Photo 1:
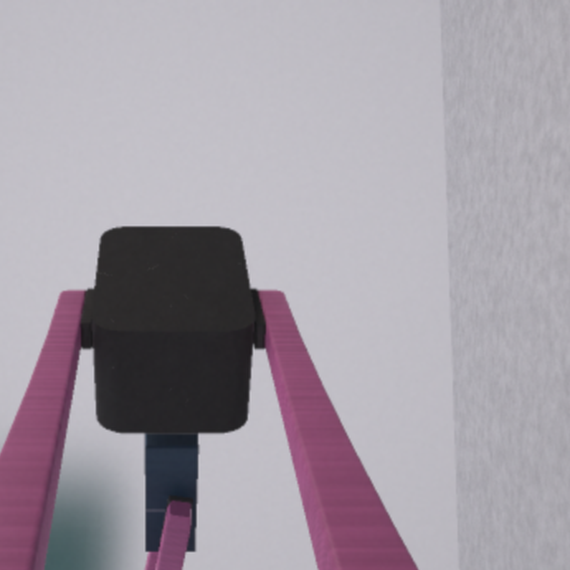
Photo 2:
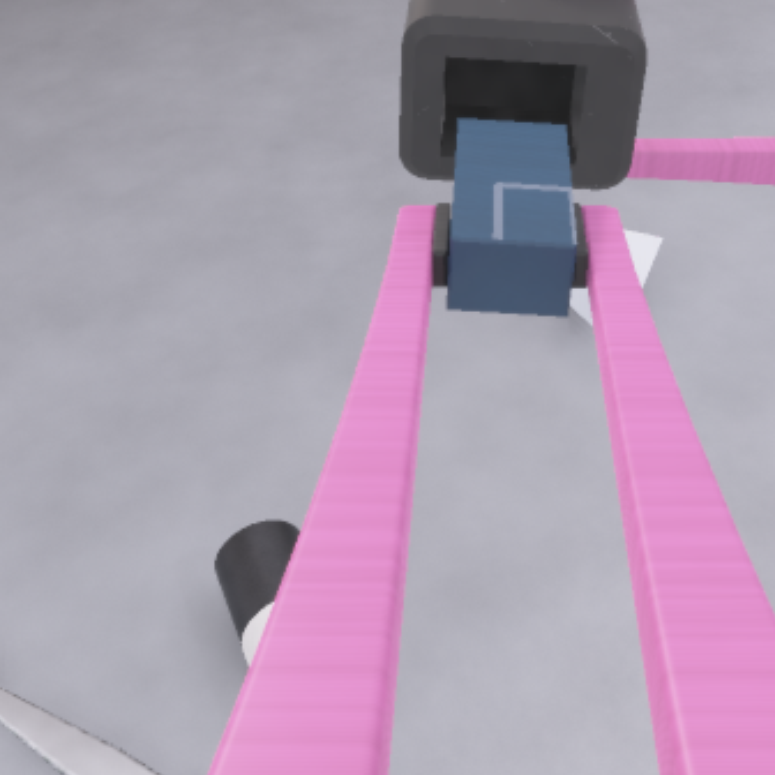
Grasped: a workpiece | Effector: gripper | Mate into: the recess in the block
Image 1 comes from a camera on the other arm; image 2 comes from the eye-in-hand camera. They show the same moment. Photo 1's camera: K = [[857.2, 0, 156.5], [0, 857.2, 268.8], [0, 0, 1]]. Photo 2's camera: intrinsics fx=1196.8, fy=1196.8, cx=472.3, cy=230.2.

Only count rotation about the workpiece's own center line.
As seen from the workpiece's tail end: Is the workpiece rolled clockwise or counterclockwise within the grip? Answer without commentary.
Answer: clockwise

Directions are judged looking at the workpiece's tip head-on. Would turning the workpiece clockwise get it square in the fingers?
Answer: yes

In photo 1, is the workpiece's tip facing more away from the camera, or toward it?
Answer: toward
